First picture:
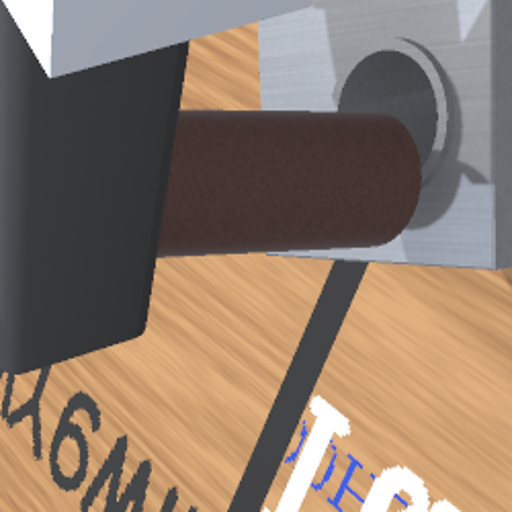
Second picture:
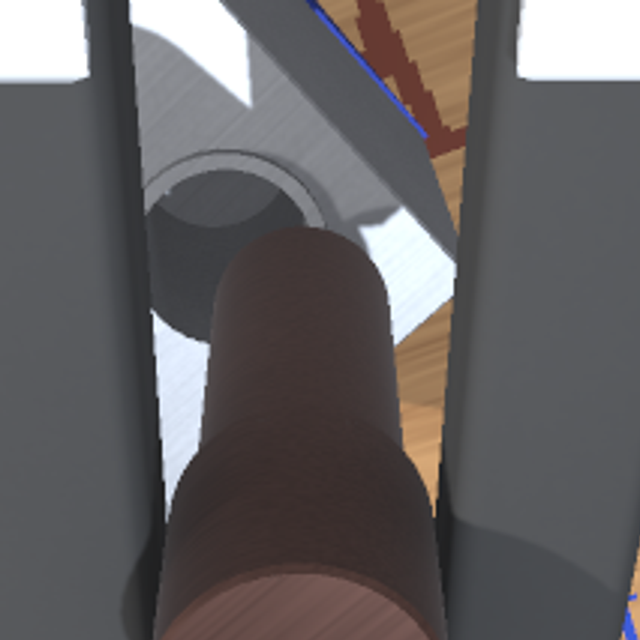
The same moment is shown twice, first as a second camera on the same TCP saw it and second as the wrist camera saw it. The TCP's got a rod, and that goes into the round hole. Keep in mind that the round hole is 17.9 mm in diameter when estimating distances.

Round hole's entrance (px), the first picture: x=385, y=119
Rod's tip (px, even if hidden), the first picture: x=382, y=179
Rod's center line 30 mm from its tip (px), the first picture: x=197, y=183
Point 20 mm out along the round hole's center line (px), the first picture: x=269, y=130
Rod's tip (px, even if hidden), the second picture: x=301, y=307
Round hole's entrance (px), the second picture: x=225, y=259
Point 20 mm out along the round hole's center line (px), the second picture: x=233, y=340
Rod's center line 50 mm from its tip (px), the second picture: x=300, y=528
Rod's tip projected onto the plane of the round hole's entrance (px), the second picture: x=299, y=292
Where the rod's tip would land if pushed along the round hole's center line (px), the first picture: x=403, y=177
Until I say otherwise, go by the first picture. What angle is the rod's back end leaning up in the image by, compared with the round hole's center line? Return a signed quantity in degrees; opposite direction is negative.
5
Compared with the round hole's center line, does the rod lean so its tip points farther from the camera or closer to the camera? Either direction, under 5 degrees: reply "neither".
neither
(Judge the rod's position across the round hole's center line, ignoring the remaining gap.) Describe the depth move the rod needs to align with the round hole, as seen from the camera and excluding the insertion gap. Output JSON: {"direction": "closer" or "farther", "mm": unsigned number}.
{"direction": "farther", "mm": 2.6}
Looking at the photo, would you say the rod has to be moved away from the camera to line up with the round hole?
Yes
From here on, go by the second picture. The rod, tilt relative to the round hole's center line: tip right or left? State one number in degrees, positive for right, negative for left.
4
